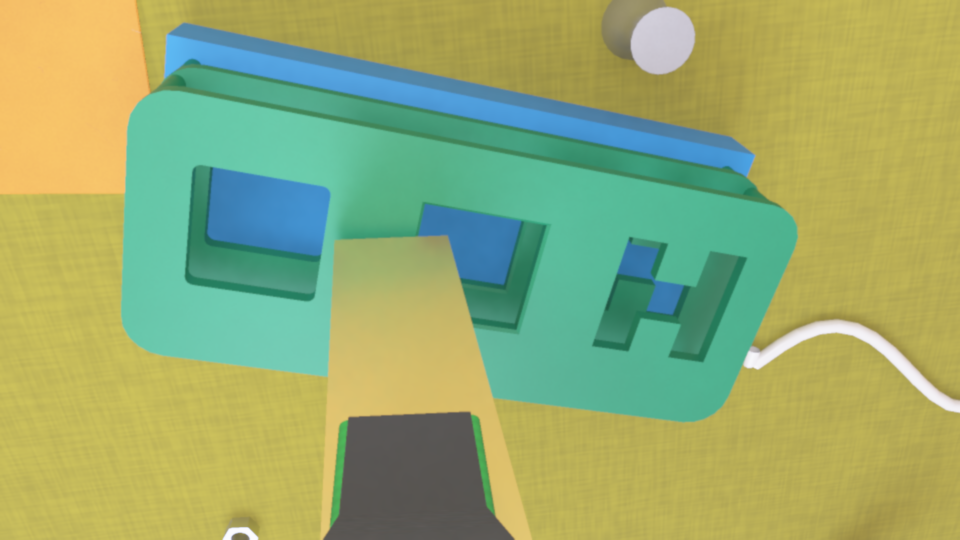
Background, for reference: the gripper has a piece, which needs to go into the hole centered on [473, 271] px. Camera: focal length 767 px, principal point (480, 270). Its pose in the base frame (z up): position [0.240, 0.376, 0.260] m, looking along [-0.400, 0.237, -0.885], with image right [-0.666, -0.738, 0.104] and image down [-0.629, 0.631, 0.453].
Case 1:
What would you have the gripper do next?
Swing the piece's back end 3 degrees left, pivoting on its tip. Turn it 12 degrees clockwise, as seen from its back end. Move the piece 22.9 mm right. Then push it straight in.

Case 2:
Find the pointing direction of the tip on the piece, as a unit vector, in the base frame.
[0.02, 0.04, -1.00]

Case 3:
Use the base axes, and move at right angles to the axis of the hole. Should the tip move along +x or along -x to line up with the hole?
-x

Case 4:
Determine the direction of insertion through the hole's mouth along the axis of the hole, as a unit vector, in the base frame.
[0.00, 0.00, -1.00]

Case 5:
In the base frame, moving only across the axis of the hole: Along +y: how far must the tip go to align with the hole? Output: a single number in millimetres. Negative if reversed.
-18.4

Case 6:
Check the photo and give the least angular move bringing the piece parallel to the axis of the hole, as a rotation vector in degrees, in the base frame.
[-2, 1, 0]
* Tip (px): (393, 287)
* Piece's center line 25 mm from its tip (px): (398, 333)
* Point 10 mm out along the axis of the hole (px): (476, 288)
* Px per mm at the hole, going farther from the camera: 3.1
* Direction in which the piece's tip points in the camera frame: [-0.15, -0.44, 0.88]
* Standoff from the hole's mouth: 3.2 mm
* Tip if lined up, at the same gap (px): (474, 276)
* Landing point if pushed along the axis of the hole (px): (393, 282)
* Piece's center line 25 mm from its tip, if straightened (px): (393, 334)
